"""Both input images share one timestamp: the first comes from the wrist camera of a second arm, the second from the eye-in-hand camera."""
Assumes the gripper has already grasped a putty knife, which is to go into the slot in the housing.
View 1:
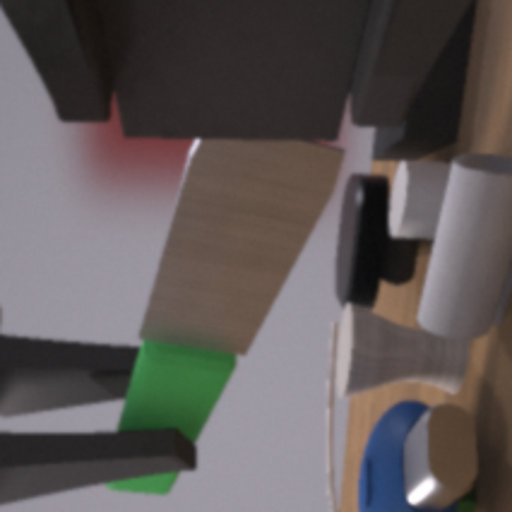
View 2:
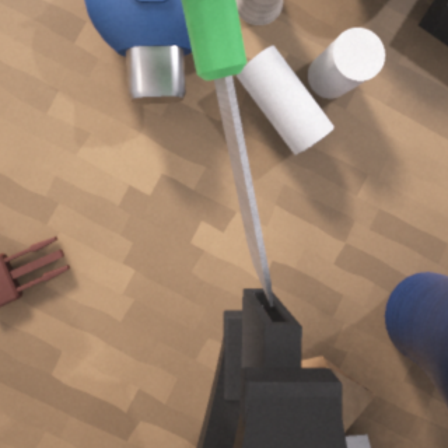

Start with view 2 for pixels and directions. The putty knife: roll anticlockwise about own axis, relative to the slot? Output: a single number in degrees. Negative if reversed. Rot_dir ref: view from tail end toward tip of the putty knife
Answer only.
0
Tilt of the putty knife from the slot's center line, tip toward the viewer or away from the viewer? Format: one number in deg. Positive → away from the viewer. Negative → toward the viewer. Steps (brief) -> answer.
If it were straight, the putty knife would be seen about 77° from end-on
It's seen about 59° from end-on
Its tail end leans 77 - 59 = 18° toward the viewer, so its tip points away from the viewer
Final answer: 18
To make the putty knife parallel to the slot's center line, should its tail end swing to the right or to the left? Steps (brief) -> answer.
Tip at (262, 283)
50 mm back along its center line: (229, 116)
If it were straight, that would be at (264, 115)
The difference has a component of 31.8 px to the left
At about 3.58 px/mm, that's 31.8 / 3.58 = 8.9 mm
Its tail end leans asin(8.9 / 50) = 10° that way, so its tip points to the right
Final answer: right
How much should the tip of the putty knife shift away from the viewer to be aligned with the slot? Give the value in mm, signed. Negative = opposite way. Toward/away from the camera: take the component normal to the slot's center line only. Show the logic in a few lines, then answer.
View 2: tip at (262, 283), slot at (267, 303)
View 1: tip at (279, 134), slot at (231, 117)
Let g be the gap along the axis, d the offset away from view 2's camera, and s the offset to the right in view 2
s ≈ -1.6 mm
In view 2 it looks 5.6 mm out along the axis: 0.96 g + 0.27 d = 5.6
In view 1 it looks 8.1 mm across the axis (right is positive): 0.98 d - 0.2 s = 8.1
Solving: g = 3.6 mm, d = 7.9 mm
Final answer: -7.9
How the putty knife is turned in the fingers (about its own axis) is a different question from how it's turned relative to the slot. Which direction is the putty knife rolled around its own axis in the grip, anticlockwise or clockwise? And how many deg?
anticlockwise, 2 degrees
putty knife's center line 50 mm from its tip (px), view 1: (203, 319)
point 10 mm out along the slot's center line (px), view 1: (230, 159)
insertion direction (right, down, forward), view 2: [-0.02, 1.00, -0.03]
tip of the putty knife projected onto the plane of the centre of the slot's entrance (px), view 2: (262, 295)
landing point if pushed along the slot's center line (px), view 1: (281, 118)
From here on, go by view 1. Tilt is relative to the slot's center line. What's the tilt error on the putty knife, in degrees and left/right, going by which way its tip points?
15° right
